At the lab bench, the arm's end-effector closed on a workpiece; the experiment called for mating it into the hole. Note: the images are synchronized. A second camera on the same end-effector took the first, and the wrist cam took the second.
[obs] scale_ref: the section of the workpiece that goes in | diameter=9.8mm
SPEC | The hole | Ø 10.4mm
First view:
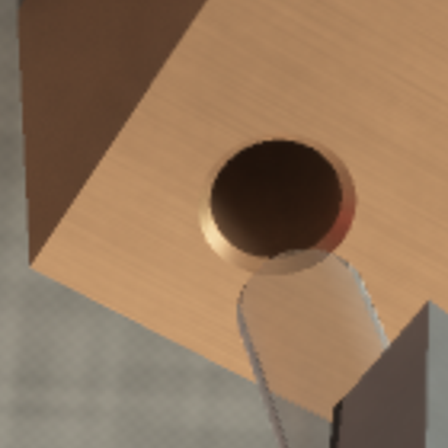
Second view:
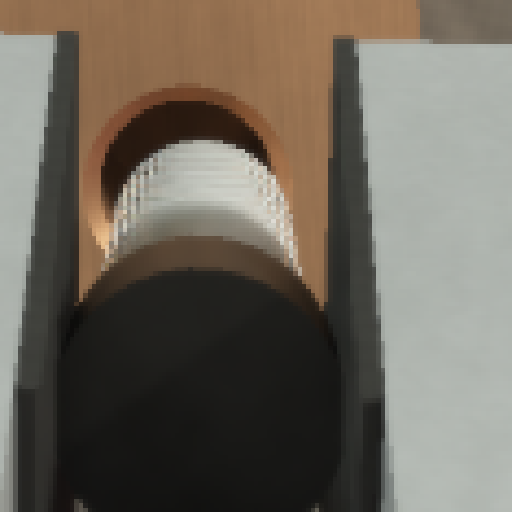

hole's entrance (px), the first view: (277, 205)
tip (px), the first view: (299, 301)
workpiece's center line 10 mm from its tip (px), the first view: (326, 372)
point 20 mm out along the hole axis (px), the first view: (305, 330)
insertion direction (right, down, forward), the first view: [-0.08, -0.48, 0.87]
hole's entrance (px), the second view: (187, 188)
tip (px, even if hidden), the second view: (202, 226)
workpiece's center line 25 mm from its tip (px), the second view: (201, 291)
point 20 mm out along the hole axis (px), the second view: (194, 260)
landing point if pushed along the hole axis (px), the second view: (196, 177)
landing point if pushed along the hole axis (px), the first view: (279, 214)
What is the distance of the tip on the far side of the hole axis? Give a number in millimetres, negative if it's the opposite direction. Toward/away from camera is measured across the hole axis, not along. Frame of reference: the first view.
0.9
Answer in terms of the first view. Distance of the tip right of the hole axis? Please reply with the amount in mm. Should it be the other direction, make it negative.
0.0
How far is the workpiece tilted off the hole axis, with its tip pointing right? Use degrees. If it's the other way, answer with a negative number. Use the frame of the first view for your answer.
-4
